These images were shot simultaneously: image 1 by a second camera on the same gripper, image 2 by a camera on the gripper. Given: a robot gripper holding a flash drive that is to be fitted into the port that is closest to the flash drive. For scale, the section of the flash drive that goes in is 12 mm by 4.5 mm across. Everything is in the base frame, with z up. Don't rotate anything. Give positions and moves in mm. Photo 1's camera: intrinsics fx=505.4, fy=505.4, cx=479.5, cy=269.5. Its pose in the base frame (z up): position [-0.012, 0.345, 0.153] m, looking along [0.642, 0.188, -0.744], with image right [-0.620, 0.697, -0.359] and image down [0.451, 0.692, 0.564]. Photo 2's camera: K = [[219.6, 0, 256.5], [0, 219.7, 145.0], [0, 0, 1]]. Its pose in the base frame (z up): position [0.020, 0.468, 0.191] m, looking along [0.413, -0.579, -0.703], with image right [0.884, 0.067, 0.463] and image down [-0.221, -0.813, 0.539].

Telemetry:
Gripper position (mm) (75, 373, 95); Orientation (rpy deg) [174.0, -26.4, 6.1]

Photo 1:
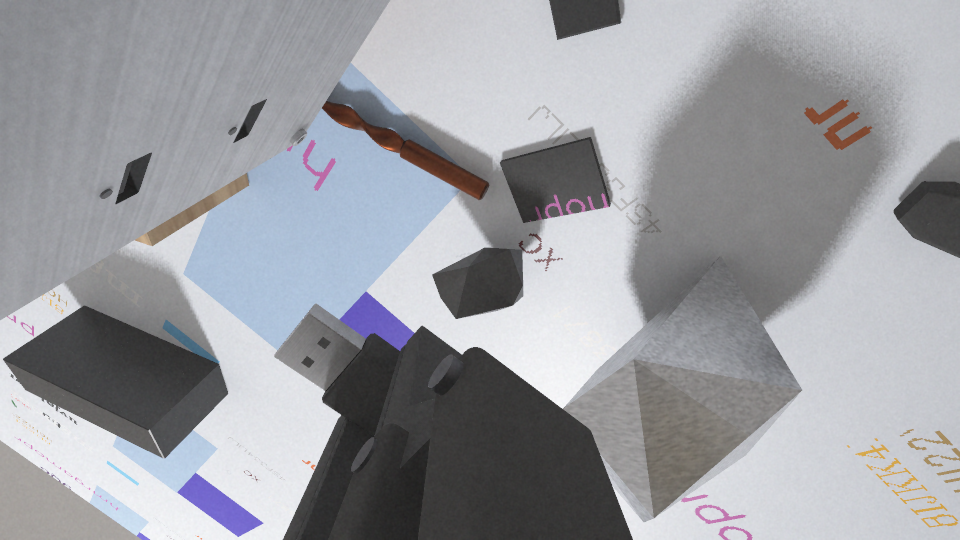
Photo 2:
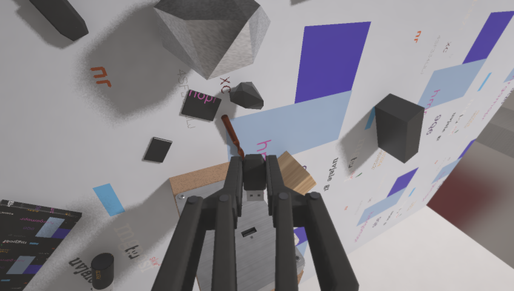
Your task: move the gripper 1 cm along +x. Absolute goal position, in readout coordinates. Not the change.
(85, 373, 95)
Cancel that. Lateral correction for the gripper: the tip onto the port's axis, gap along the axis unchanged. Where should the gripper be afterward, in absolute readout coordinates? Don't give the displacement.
(71, 373, 96)
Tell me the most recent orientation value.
[174.0, -26.4, 6.1]
